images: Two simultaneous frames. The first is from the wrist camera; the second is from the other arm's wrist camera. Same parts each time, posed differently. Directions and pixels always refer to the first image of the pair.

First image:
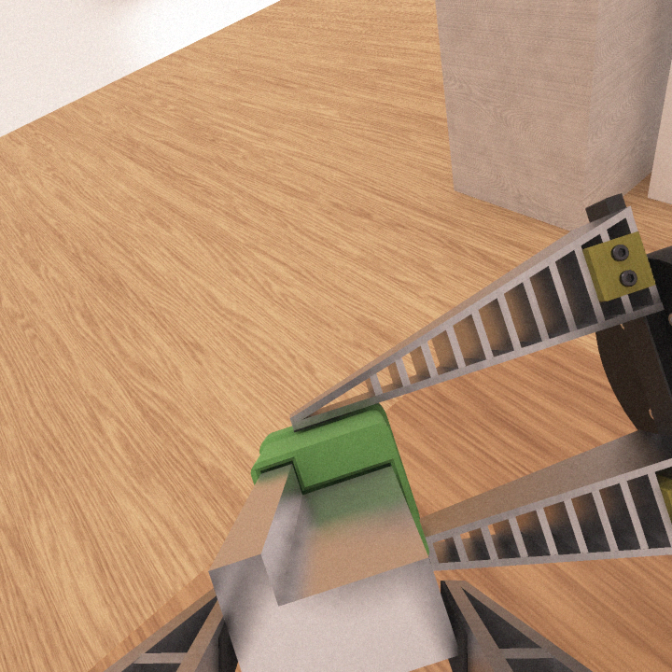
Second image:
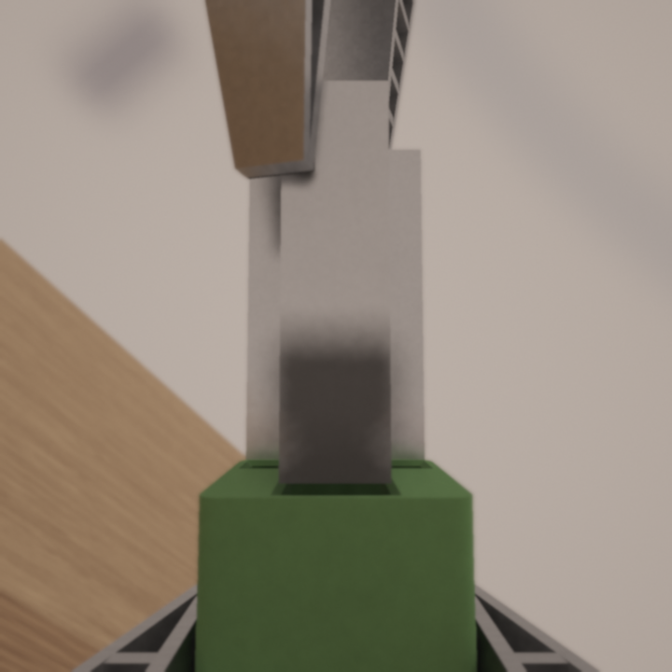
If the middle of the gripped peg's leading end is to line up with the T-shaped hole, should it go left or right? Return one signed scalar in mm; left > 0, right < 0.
0

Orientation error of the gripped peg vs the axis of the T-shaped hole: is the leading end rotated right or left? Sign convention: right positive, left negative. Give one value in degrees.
0.0

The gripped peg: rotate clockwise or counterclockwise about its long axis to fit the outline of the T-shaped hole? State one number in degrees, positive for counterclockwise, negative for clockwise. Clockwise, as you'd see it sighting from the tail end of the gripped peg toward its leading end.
0.0

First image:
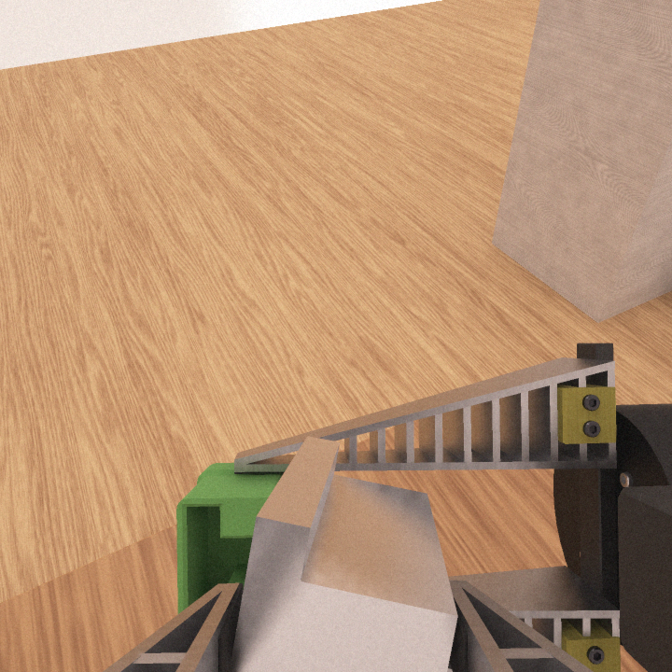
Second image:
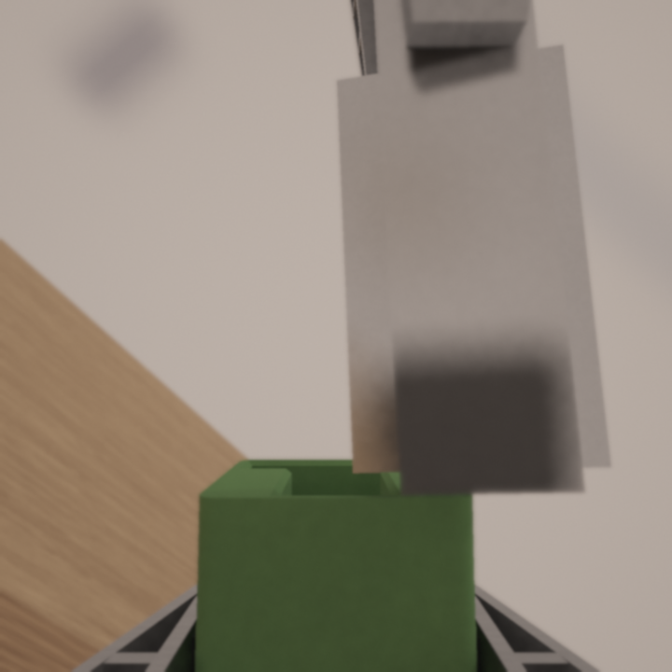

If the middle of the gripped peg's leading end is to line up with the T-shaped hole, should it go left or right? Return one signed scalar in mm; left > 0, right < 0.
26

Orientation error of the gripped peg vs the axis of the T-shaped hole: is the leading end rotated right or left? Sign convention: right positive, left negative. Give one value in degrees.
3.8

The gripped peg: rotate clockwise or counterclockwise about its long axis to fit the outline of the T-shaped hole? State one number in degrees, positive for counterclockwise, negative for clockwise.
11.2

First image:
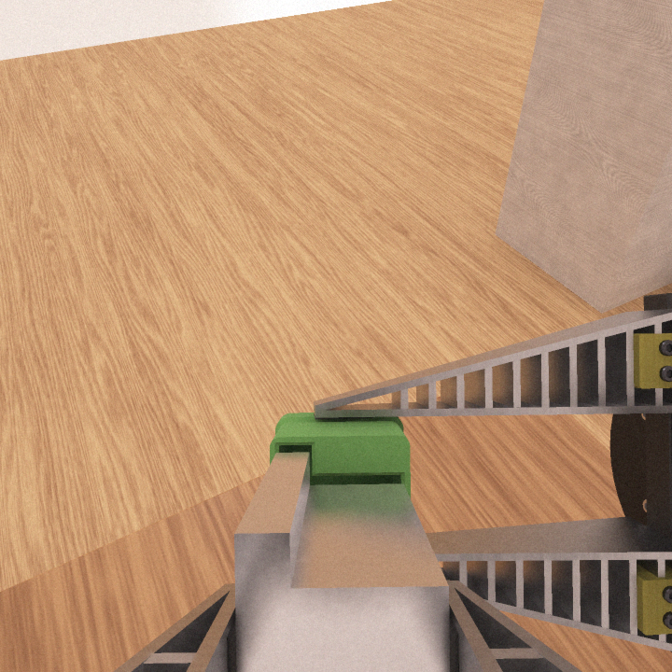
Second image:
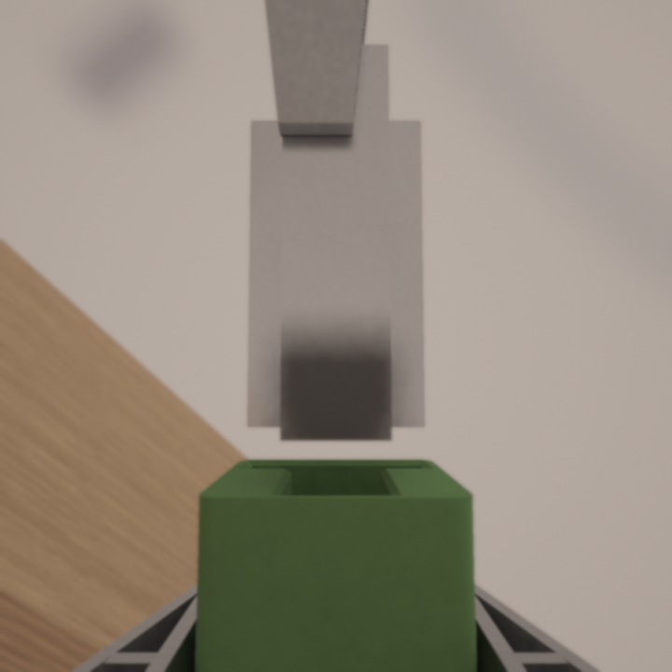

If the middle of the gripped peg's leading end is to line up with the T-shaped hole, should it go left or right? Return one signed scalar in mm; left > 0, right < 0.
0

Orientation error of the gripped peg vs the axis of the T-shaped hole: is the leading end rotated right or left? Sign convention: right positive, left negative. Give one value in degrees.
0.0

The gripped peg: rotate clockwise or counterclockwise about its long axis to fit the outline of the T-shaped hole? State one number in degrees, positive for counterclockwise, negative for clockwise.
0.0

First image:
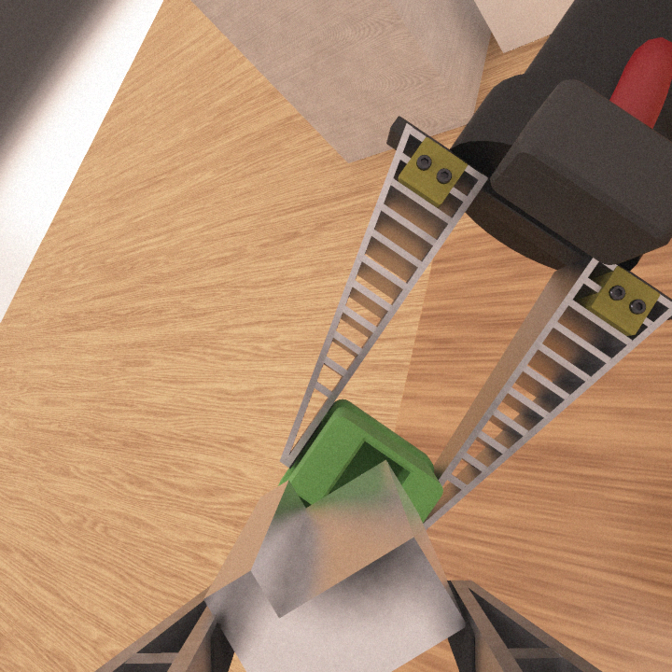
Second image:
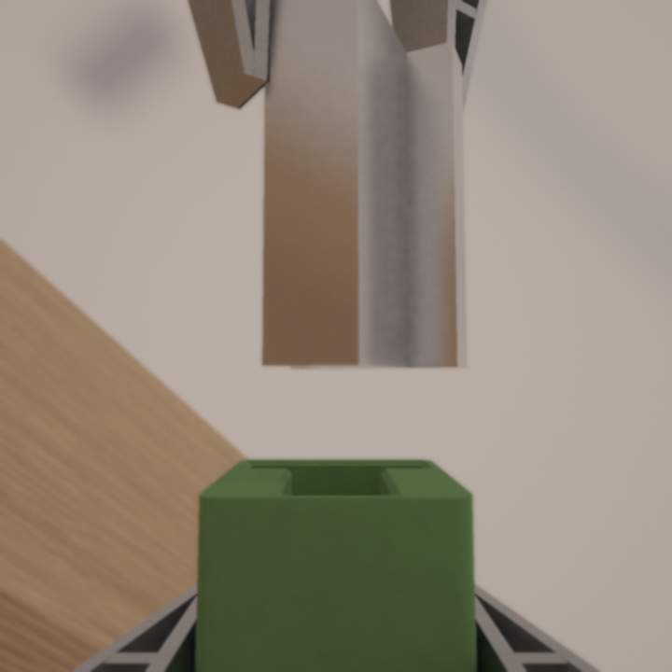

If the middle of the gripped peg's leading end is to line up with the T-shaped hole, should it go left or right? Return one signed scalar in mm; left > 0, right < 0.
-2

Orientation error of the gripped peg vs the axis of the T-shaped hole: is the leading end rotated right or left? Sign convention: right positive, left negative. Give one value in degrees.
-0.4

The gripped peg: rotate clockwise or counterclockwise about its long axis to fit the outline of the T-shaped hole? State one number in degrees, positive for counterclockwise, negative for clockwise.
24.3
